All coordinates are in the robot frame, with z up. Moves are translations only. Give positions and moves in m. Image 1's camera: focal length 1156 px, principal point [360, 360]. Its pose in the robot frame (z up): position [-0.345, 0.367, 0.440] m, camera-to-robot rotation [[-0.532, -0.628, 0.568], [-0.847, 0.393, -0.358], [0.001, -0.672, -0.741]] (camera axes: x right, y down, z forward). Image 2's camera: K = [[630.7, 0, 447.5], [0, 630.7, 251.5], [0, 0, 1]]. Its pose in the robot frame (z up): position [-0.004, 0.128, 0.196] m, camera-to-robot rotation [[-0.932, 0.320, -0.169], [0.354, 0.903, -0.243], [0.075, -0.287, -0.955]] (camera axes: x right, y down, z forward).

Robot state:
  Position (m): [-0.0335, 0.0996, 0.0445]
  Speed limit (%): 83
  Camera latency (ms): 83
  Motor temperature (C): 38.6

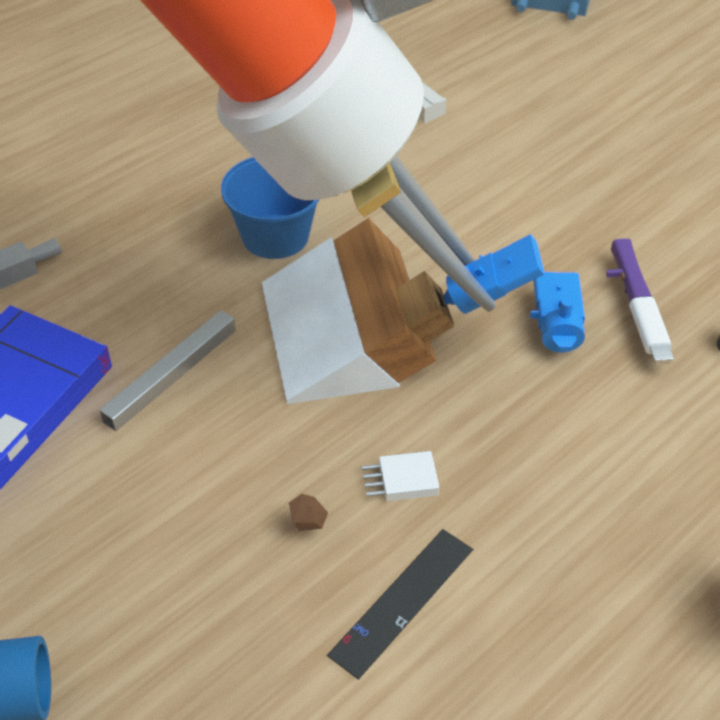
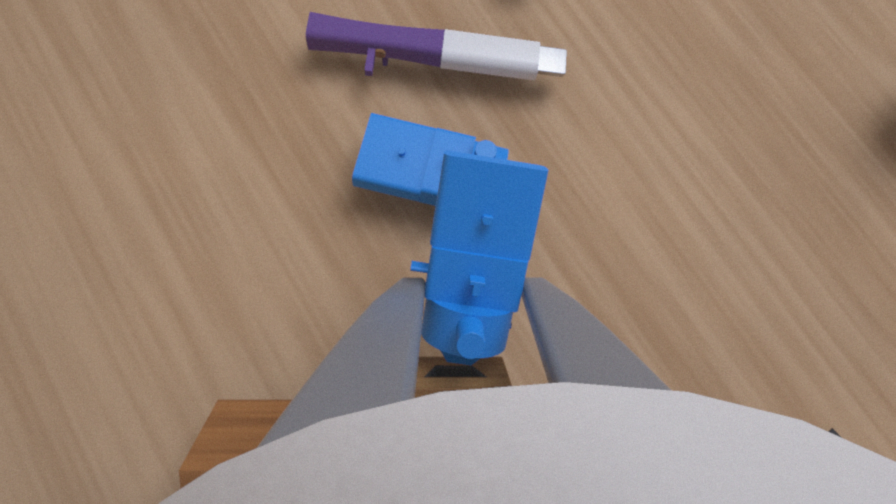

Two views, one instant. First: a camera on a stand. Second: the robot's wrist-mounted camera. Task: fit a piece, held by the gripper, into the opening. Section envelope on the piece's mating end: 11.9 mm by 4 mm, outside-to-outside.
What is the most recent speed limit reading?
83%
